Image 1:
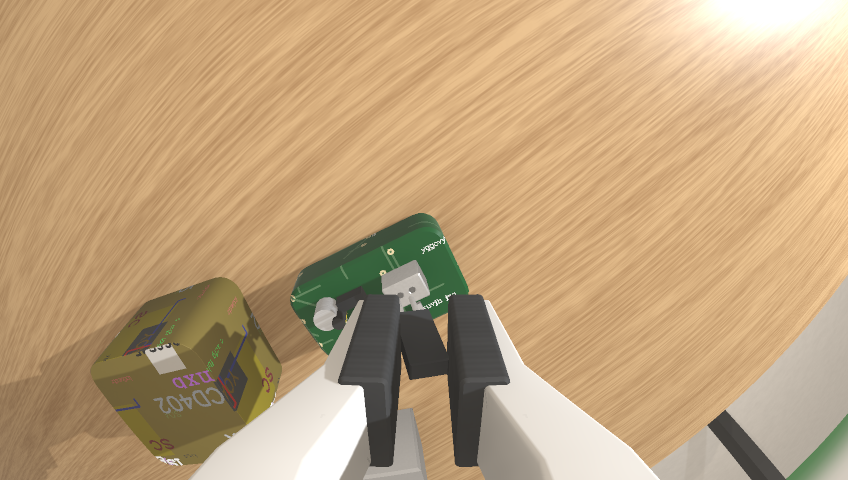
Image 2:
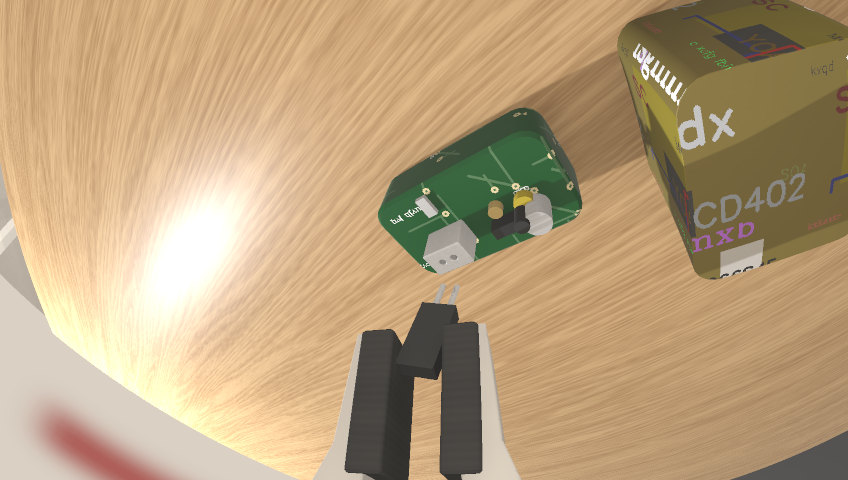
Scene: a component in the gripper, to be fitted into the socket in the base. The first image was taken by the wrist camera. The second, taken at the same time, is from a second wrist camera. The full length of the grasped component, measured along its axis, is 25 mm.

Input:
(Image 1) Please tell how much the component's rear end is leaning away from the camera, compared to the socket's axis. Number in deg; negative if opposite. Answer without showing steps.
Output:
6.3
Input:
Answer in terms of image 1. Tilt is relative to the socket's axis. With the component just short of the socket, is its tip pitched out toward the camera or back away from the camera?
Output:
Out toward the camera
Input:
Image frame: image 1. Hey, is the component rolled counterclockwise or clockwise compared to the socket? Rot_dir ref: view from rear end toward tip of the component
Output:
Clockwise
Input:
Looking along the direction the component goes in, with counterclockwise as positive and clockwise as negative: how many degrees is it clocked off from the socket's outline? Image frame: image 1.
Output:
-25.2°
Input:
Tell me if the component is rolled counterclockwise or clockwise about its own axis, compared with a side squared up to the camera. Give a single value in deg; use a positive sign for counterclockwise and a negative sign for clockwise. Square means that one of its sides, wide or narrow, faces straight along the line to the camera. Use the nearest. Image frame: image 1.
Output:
-15.4
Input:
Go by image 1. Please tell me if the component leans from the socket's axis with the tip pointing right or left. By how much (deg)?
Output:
6.3 deg left
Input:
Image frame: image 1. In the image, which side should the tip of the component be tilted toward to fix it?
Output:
Right
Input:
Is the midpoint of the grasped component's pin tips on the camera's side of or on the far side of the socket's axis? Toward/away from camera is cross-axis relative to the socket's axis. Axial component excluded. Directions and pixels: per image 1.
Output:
Camera's side
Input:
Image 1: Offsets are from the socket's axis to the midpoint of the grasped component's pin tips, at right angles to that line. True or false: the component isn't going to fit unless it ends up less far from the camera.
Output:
False
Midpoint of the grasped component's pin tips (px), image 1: (404, 298)
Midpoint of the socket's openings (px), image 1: (406, 293)
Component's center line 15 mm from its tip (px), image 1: (417, 337)
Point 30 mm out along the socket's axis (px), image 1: (418, 364)
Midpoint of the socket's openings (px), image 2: (448, 260)
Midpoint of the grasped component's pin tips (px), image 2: (450, 286)
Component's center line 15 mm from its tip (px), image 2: (431, 333)
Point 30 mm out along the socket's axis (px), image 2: (428, 365)
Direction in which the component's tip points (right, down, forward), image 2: [0.31, -0.59, 0.74]
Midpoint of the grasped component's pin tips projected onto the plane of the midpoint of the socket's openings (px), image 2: (453, 266)
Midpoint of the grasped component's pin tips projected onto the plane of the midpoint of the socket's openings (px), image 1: (402, 286)
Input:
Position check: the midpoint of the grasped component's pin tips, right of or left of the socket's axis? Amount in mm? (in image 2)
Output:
1.6 mm right
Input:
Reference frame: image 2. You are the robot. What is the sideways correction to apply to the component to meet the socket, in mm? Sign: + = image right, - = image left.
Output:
-1.6 mm
